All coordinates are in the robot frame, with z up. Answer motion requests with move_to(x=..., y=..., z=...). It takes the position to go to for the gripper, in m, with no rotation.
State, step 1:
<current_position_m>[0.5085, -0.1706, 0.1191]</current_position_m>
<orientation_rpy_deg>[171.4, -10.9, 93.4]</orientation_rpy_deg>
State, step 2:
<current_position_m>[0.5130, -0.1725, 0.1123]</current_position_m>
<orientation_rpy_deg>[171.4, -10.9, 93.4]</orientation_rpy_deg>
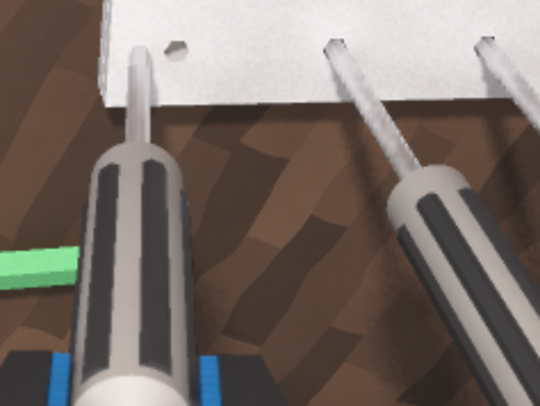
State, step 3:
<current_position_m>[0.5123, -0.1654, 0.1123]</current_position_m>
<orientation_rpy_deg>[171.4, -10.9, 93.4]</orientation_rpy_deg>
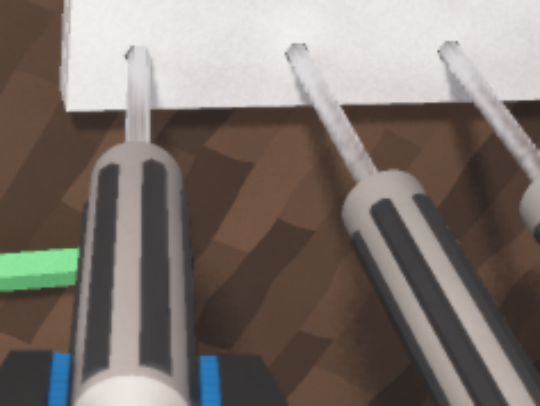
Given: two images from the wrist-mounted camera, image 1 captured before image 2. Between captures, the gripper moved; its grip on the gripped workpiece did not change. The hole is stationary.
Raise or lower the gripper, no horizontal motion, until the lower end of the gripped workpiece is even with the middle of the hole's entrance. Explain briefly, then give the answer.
Now at [0.5123, -0.1654, 0.1123]
Move by [0.0000, 0.0000, -0.0005]
x: 0.5123 + 0.0000 = 0.5123
y: -0.1654 + 0.0000 = -0.1654
z: 0.1123 - 0.0005 = 0.1118
So: move_to(x=0.5123, y=-0.1654, z=0.1118)
